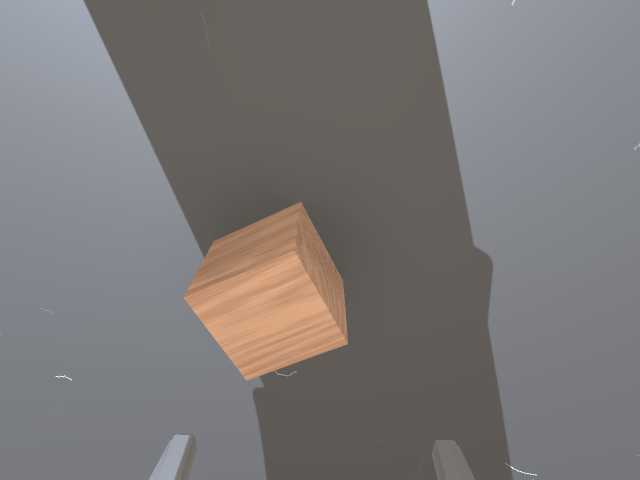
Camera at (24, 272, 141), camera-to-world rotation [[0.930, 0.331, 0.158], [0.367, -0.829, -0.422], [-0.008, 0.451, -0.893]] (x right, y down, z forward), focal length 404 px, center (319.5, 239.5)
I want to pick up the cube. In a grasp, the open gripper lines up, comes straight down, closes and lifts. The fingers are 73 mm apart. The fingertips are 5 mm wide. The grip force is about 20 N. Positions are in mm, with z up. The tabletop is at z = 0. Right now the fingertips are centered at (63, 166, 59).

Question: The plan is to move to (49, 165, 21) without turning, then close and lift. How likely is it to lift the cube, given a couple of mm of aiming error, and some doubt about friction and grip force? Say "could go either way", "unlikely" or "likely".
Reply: unlikely

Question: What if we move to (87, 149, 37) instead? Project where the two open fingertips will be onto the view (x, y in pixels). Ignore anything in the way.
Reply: (262, 432) and (452, 436)

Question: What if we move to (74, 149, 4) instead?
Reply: (246, 362) and (407, 365)

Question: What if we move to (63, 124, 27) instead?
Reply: (194, 435) and (366, 439)

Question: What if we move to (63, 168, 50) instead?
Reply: (205, 415) and (429, 420)
